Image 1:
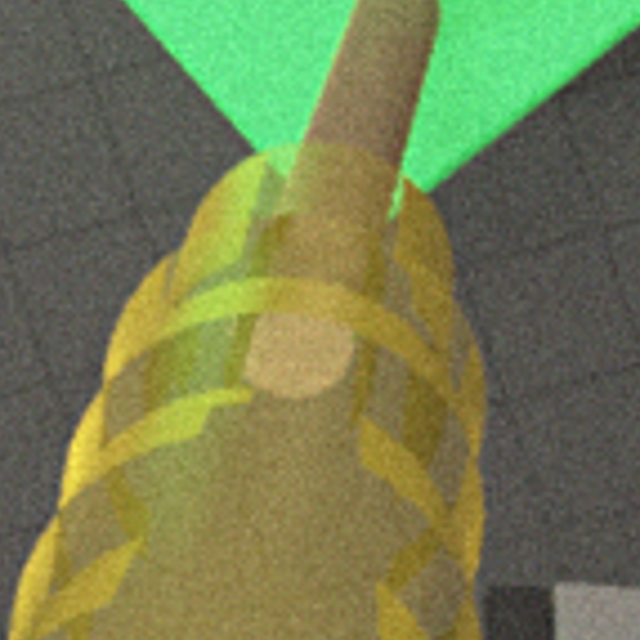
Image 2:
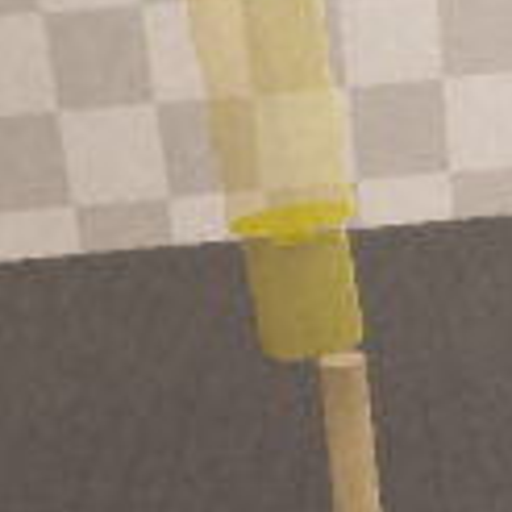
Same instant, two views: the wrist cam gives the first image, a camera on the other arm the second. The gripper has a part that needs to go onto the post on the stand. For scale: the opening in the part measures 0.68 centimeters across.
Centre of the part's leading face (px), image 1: (318, 270)
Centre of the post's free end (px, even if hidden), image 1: (291, 339)
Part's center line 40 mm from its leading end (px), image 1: (252, 618)
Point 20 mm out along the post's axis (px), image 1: (238, 501)
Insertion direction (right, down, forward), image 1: [0.11, -0.22, 0.97]
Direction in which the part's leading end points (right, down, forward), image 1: [0.06, -0.19, 0.98]
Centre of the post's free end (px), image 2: (341, 359)
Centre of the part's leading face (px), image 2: (313, 344)
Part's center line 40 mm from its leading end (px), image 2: (261, 47)
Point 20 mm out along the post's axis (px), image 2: (326, 219)
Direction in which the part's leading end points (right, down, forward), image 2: [0.13, 0.93, 0.34]
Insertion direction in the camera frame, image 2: [0.07, 0.94, 0.32]
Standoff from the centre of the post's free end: 4 mm
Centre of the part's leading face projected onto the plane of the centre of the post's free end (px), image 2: (316, 371)
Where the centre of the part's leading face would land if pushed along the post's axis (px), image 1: (327, 243)
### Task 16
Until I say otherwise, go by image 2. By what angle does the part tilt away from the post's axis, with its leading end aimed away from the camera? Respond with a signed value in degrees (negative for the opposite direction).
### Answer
0
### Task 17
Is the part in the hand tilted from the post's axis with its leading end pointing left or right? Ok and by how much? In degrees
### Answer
Right, 3°
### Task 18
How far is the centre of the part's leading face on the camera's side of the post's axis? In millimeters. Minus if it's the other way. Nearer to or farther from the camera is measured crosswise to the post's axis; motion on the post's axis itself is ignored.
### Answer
+4
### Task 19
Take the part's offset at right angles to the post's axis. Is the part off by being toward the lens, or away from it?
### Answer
Toward the lens, 4 mm.
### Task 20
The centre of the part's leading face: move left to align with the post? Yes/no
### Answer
No
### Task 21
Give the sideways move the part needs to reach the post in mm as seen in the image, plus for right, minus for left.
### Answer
+4 mm
